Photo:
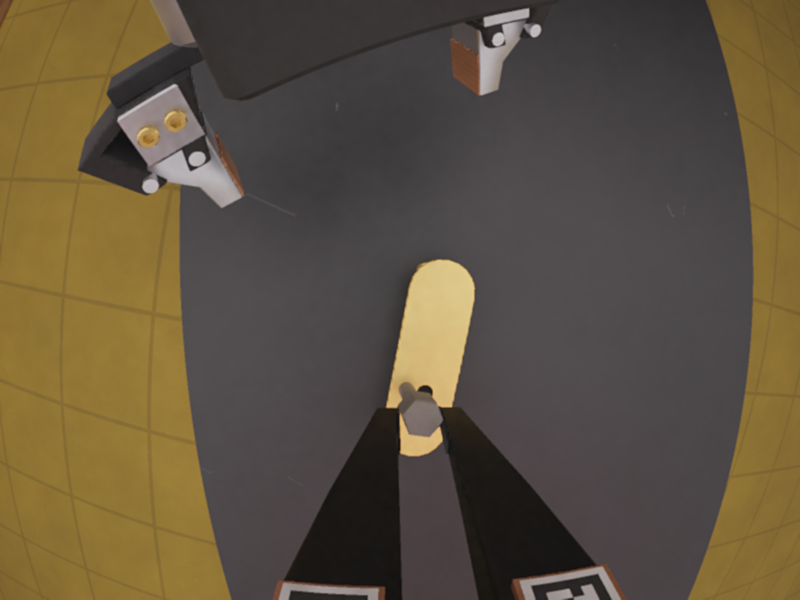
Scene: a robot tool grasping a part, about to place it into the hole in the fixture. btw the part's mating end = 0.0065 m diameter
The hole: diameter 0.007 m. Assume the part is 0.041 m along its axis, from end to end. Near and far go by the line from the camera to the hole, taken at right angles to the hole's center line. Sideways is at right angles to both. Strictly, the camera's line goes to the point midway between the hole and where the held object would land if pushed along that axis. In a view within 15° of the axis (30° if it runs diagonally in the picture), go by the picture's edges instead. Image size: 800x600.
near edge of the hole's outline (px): [421, 385]
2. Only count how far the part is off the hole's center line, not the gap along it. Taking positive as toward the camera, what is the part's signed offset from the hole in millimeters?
+5.2 mm
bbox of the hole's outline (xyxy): [416, 384, 433, 400]
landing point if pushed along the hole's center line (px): [405, 388]
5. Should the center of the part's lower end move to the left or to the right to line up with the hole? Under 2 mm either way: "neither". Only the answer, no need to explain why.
right
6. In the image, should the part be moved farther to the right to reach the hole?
Yes
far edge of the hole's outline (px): [427, 400]
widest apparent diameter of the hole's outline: 17 px
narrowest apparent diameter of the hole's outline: 16 px
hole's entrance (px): [424, 392]
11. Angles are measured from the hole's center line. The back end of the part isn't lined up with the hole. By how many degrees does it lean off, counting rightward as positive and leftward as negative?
+3°
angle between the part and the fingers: 11 degrees
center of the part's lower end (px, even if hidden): [406, 389]
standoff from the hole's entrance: 1.9 mm
